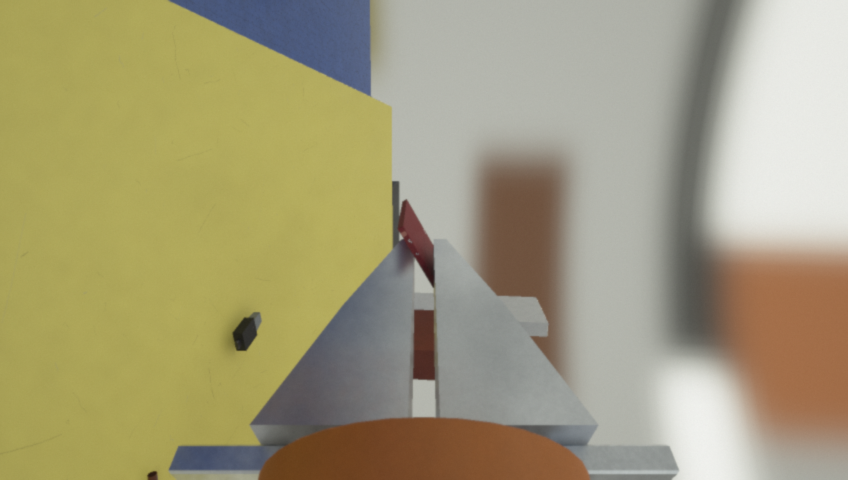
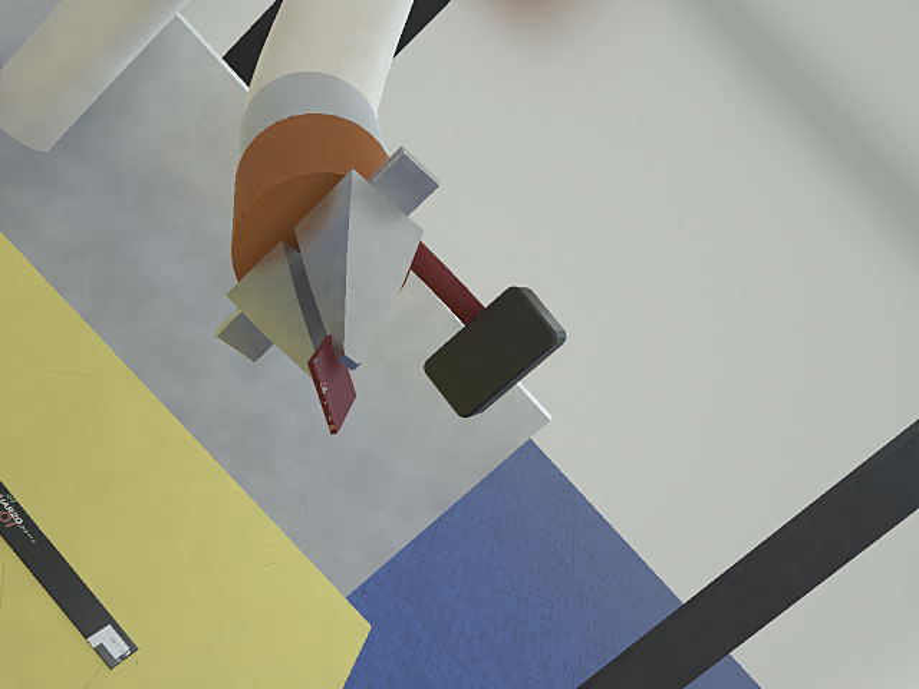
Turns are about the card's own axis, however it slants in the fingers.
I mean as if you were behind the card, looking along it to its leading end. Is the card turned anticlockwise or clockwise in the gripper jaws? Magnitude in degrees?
28 degrees anticlockwise
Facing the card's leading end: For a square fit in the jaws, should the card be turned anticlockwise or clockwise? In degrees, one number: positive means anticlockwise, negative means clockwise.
28
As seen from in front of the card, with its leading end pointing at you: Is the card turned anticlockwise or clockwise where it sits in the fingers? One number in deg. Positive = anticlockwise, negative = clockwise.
-28
